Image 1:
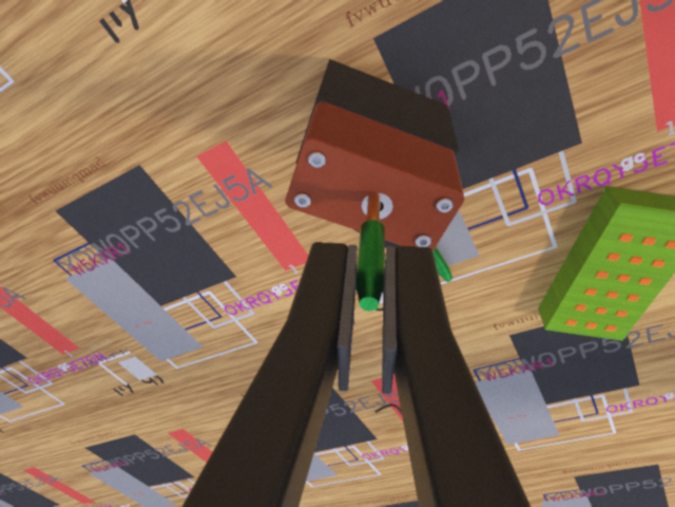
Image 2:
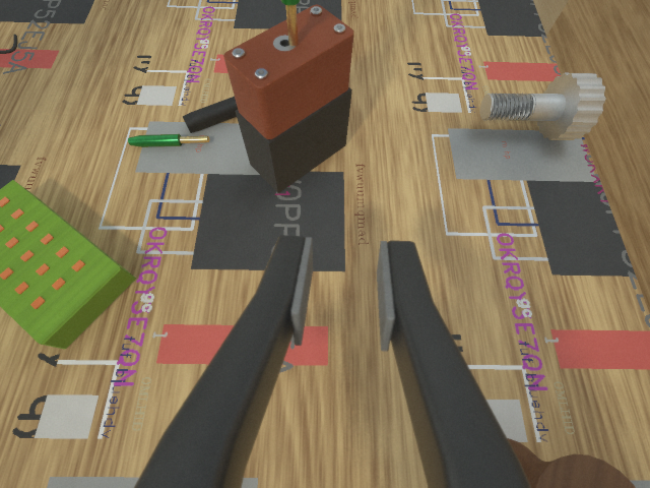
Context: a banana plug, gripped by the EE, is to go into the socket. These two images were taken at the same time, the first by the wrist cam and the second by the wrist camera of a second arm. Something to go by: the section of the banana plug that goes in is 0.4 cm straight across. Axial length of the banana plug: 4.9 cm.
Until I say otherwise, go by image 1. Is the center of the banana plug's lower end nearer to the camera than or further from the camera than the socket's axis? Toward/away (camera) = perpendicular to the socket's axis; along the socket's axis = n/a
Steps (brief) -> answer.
Image 1: leading end at (374, 197), socket at (377, 206)
Image 2: leading end at (293, 44), socket at (285, 43)
Let g be the gap along the axis, d the offset away from image 1's camera, and s the offset to the right in image 1
s ≈ -1.2 mm
In image 1 it looks -2.9 mm out along the axis: 0.54 g + 0.84 d + 0.01 s = -2.9
In image 2 it looks -0.5 mm out along the axis: 0.81 g + 0.33 d - 0.48 s = -0.5
Solving: g = 0.1 mm, d = -3.5 mm
Answer: nearer

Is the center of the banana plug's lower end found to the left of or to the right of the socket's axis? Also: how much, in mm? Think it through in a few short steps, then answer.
Leading end at (374, 197), socket at (377, 206)
Gap along the axis ≈ 0.2 mm
Pushed straight in, it lands at (374, 196)
Its miss has a component of 3.6 px to the left
Scale that way ≈ 3.09 px/mm
Offset = 3.6 / 3.09 = 1.2 mm
Answer: left, 1.2 mm

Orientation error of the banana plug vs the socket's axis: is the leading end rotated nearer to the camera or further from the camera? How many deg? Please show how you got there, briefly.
If it were straight, the banana plug would be seen about 32° from end-on
It's seen about 32° from end-on
Its rear end leans 32 - 32 = 0°
Answer: 0°
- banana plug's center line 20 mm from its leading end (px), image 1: (372, 233)
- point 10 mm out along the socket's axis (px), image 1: (376, 223)
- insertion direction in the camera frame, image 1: [0.07, -0.63, 0.77]
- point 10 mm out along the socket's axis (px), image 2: (282, 19)
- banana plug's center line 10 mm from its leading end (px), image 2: (292, 20)
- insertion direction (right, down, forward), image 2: [-0.02, 0.40, 0.91]
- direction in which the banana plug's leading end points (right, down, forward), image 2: [-0.02, 0.40, 0.91]
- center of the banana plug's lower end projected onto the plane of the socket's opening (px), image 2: (293, 44)

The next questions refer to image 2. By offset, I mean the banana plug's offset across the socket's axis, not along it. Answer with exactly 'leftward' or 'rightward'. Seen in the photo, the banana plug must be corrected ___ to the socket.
leftward

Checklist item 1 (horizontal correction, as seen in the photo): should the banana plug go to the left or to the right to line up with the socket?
Left
